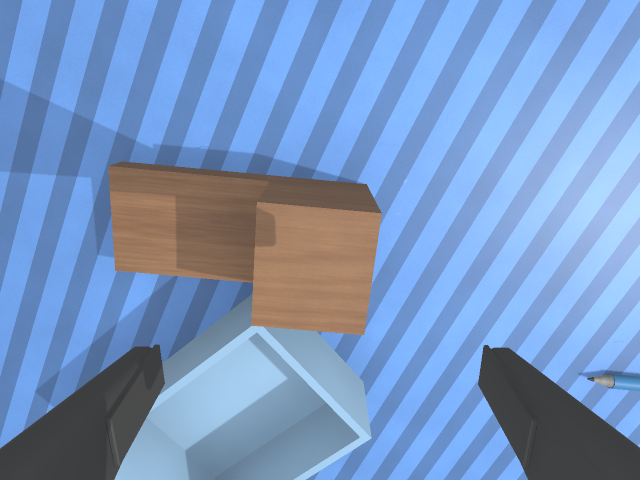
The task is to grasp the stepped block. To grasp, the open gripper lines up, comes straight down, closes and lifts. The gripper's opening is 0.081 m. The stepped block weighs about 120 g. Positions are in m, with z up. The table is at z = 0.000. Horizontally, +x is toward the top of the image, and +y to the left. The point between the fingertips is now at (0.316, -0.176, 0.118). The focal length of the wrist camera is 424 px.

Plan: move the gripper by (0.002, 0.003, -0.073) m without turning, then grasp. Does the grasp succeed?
Yes
